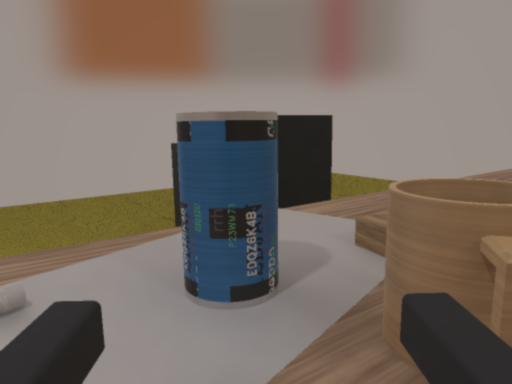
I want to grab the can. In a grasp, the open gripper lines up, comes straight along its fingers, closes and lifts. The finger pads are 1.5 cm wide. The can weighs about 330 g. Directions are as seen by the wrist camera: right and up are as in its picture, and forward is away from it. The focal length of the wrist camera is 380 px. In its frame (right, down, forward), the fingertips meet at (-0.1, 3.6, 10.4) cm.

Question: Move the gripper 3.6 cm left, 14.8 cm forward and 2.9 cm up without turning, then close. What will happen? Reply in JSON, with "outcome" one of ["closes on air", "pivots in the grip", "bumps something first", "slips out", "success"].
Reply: {"outcome": "bumps something first"}

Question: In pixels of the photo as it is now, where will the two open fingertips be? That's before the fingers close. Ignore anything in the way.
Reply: (139, 203) and (261, 201)
